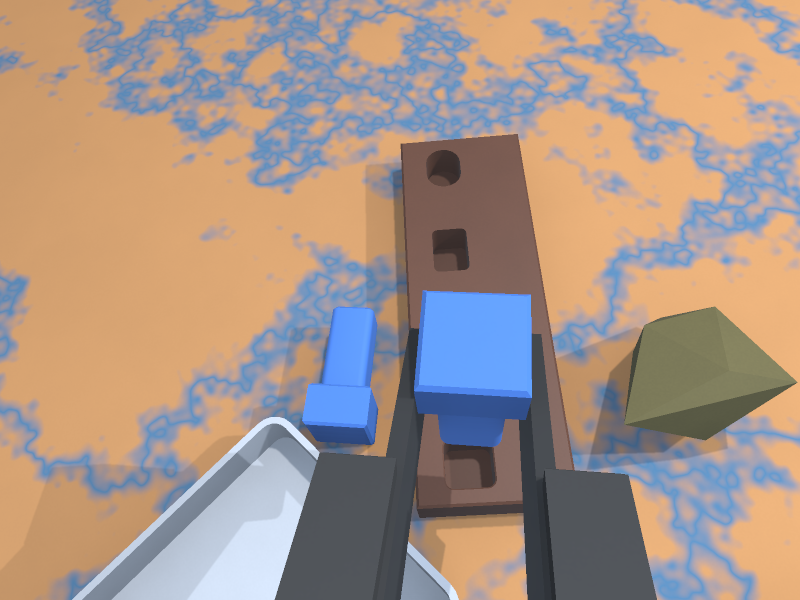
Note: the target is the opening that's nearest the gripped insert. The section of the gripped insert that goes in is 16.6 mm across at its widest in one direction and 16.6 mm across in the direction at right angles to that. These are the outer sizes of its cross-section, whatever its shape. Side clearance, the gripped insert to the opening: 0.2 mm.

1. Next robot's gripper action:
Twist the gripped insert 7 deg counterclockwise, as seen from its back end. Then slide it straight in.
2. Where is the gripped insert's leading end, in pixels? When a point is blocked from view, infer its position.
x=471, y=416
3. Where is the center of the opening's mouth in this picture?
x=469, y=462
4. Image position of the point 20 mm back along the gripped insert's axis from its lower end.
x=472, y=391
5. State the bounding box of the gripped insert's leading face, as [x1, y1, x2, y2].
[443, 390, 497, 444]
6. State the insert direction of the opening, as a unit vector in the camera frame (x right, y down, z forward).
[0.08, 0.48, 0.87]
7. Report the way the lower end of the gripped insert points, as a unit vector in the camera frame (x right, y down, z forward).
[0.09, 0.48, 0.87]
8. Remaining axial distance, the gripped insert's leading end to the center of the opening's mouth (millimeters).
Can't tell exactly when looking along the axis: probably 38 to 61 mm. A look from the side would help.
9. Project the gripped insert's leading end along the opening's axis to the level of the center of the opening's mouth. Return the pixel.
x=468, y=462
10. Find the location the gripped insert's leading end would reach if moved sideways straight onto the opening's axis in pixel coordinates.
x=471, y=417
